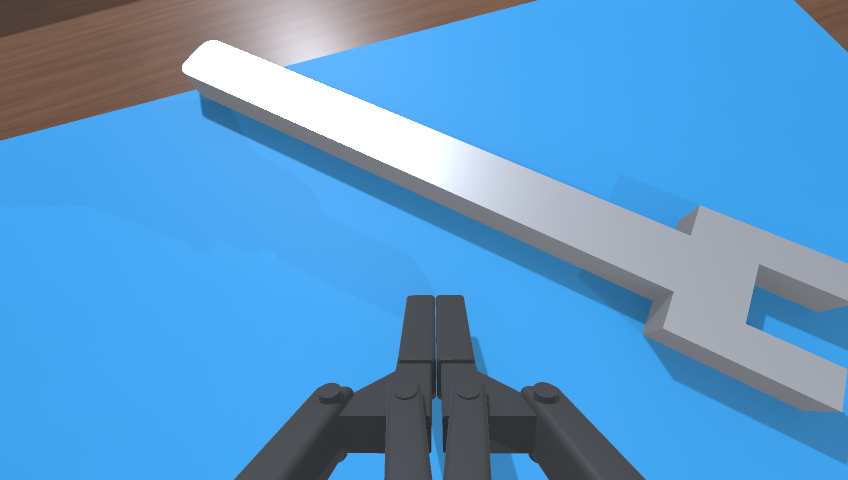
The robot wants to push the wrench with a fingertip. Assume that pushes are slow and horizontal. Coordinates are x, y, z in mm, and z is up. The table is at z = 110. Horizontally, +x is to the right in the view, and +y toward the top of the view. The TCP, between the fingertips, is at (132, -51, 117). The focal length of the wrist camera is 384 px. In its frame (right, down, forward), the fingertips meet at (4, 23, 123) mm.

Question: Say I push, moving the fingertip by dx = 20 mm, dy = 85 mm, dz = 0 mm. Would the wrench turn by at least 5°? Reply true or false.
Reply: true

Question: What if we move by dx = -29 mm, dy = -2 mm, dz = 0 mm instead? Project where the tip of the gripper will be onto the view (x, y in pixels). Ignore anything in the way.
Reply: (344, 319)
